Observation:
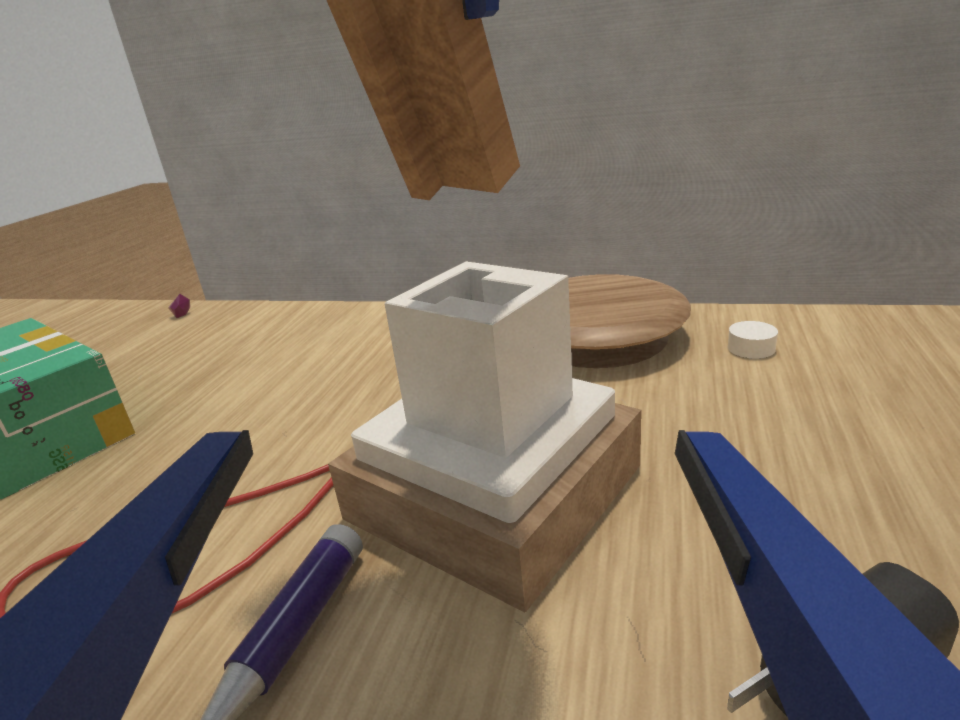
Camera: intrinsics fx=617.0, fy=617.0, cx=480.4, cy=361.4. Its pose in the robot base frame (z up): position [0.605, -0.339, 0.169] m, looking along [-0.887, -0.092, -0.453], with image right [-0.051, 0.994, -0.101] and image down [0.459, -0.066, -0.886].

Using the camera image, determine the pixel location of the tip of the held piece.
(471, 175)
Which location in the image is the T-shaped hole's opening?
(477, 288)
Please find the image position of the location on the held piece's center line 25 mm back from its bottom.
(448, 106)
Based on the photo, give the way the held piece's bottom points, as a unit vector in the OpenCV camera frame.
[0.27, 0.63, 0.73]
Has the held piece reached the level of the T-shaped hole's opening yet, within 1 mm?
no
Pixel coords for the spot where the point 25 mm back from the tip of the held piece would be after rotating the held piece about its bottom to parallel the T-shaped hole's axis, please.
(462, 94)
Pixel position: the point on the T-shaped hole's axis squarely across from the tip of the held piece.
(465, 177)
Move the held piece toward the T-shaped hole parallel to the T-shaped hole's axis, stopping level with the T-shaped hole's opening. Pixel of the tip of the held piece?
(482, 283)
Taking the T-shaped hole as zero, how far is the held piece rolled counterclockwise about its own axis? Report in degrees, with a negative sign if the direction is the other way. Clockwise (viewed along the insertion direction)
0
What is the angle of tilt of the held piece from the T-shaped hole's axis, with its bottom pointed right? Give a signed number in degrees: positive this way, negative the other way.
+11
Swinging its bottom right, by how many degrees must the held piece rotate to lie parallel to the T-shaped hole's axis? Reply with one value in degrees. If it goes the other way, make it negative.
-11
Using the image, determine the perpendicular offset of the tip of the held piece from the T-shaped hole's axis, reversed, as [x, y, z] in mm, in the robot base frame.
[4.3, -1.8, 0.0]
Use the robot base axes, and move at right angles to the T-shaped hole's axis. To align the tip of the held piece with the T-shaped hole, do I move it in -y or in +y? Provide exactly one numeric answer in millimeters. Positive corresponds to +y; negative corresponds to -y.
-1.8
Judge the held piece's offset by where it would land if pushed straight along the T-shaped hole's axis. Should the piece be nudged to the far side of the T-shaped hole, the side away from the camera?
No
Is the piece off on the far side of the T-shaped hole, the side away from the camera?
Yes
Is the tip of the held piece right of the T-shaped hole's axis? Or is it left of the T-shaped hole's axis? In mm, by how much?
right, 2.2 mm
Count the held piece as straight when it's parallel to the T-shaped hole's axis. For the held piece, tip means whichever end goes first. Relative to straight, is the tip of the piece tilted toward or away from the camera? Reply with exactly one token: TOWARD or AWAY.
AWAY
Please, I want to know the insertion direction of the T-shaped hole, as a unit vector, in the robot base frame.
[0.00, 0.00, -1.00]
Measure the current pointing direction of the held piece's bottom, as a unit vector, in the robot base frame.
[-0.37, 0.16, -0.91]
